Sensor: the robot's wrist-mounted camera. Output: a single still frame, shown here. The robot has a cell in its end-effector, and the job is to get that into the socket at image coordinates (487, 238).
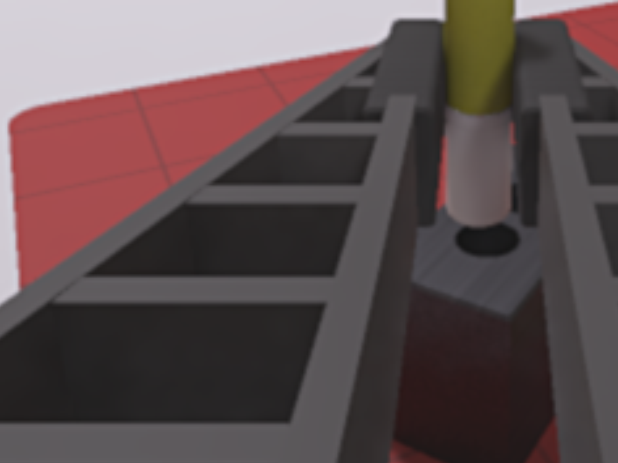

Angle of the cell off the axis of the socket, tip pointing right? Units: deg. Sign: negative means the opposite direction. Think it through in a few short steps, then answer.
Tip at [478, 208]
30 mm back along its center line: [479, 46]
If it were straight, that would be at [478, 39]
The difference has a component of 0.8 px right
At about 6.64 px/mm, that's 0.8 / 6.64 = 0.1 mm
Its rear end leans asin(0.1 / 30) = 0° that way
Final answer: 0
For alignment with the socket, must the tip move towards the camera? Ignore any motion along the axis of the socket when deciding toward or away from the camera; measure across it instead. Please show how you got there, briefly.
Tip at [478, 208], socket at [487, 238]
Gap along the axis ≈ 20.1 mm
Pushed straight in, it lands at [478, 306]
Its miss has a component of 67.4 px towards the camera
Scale that way ≈ 3.23 px/mm
Offset = 67.4 / 3.23 = 20.9 mm
Final answer: no
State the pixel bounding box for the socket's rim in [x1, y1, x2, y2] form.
[454, 220, 520, 258]
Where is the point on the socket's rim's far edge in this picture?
[487, 220]
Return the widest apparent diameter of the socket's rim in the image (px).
66
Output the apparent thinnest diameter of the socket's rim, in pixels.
37
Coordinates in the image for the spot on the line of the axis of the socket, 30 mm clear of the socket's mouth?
[488, 101]
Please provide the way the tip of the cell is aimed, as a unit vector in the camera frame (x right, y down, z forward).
[-0.01, 0.87, 0.49]
